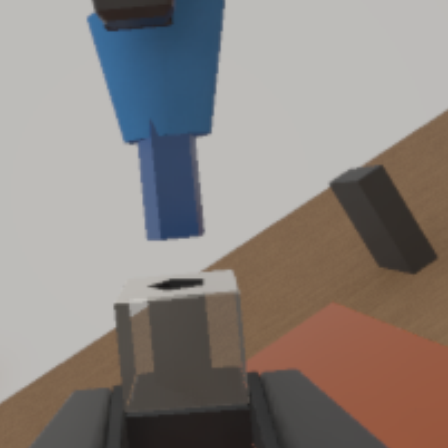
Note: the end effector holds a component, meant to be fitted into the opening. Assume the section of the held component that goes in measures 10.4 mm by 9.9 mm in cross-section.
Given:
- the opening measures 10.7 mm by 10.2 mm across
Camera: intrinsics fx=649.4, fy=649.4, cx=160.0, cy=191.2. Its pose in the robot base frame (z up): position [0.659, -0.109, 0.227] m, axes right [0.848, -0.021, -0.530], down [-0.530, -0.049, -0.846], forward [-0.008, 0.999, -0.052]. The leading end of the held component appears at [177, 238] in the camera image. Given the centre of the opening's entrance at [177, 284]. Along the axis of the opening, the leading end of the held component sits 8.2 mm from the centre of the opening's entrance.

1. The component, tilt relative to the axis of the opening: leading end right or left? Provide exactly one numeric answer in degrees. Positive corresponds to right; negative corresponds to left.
0.1
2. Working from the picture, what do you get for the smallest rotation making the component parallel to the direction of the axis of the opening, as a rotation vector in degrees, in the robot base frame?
[5, 0, -2]
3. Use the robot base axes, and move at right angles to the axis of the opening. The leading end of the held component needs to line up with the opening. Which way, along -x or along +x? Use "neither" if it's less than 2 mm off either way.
neither
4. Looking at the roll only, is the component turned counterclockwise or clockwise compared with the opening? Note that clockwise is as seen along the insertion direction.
Clockwise
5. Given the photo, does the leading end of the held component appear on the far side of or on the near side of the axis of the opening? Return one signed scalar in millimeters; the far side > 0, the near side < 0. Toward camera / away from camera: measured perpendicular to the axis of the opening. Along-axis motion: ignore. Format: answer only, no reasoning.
-1.3
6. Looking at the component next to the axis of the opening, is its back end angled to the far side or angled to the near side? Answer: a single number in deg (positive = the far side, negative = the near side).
5.2
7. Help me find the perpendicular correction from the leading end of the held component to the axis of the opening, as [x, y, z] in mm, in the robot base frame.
[-0.5, 1.3, 0.2]
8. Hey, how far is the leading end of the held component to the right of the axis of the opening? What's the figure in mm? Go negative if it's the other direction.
0.6
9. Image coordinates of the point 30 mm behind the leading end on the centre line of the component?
[160, 66]
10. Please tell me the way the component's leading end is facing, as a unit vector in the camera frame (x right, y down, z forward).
[0.09, 0.99, -0.04]
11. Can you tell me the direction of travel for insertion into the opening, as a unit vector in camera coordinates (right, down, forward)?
[0.10, 0.99, 0.05]
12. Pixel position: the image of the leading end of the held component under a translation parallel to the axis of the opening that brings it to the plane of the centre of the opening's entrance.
[181, 285]
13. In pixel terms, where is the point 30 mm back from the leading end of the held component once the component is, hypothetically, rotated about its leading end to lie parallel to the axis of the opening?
[160, 63]
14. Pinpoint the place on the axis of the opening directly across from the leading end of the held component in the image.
[173, 237]
